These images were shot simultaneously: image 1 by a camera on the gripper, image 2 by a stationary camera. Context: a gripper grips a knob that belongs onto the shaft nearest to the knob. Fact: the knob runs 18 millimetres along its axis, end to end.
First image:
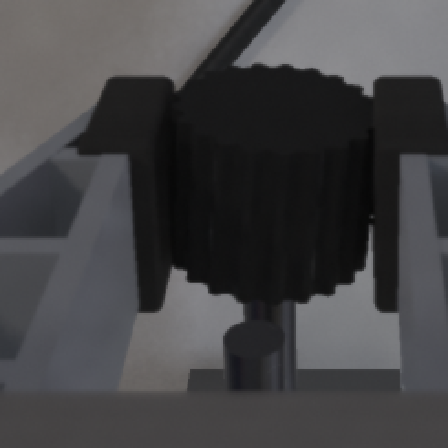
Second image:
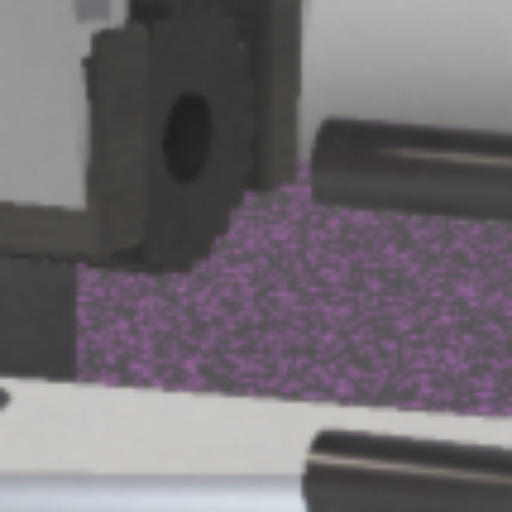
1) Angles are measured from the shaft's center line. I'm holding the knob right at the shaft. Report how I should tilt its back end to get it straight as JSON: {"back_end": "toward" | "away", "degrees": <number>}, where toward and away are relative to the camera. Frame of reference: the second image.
{"back_end": "toward", "degrees": 5}
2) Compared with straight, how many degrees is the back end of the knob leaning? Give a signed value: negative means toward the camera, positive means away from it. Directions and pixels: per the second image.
+5°
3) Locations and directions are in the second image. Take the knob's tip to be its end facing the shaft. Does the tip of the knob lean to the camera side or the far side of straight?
It leans to the camera side, by 5°.
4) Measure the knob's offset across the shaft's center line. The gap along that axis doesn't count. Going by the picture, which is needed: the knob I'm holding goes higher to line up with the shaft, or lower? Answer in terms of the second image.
lower
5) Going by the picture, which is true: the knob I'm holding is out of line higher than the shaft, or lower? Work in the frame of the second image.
higher
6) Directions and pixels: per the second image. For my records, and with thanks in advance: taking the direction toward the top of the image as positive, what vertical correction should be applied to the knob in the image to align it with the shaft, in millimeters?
-1 mm
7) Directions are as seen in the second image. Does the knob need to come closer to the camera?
Yes.
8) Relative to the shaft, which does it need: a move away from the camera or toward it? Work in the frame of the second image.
toward
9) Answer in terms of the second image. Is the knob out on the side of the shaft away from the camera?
Yes
